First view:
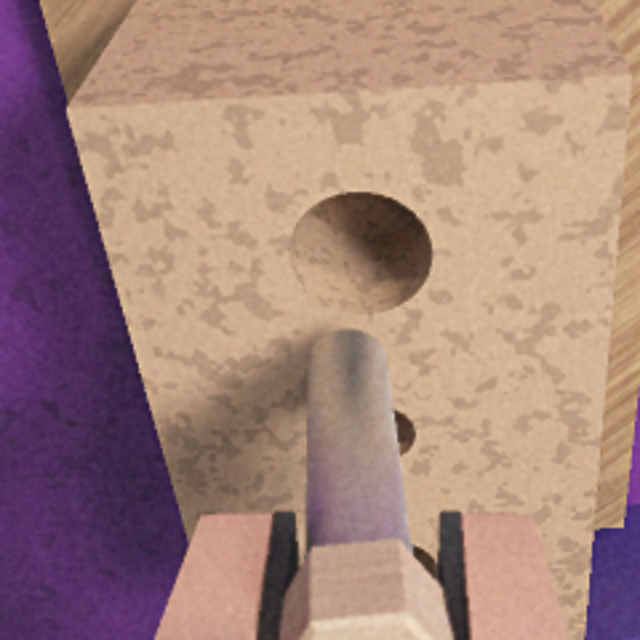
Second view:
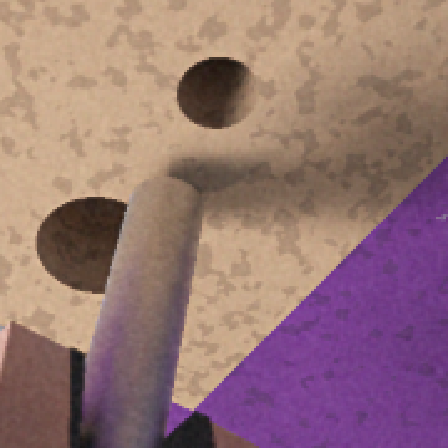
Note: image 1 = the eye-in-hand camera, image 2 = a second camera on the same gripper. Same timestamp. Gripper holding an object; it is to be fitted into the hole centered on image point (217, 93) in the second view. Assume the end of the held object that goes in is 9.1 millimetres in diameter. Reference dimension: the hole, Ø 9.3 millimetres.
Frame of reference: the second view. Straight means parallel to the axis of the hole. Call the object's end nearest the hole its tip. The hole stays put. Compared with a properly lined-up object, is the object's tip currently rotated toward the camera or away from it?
The tip is rotated 5° toward the camera.

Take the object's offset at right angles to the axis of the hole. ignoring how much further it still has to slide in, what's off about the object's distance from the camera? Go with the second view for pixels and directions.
it's too far

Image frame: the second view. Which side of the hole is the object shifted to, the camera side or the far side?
The far side, 12.7 mm.

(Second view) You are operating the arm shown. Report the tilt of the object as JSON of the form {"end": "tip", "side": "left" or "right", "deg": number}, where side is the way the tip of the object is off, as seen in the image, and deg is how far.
{"end": "tip", "side": "right", "deg": 9}

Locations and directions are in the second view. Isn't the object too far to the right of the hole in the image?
No

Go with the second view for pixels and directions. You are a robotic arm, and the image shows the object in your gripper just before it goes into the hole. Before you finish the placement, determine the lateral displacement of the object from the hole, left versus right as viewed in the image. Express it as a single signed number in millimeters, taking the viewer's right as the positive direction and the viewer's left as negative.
-6.7 mm

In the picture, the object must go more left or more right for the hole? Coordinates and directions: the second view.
More right
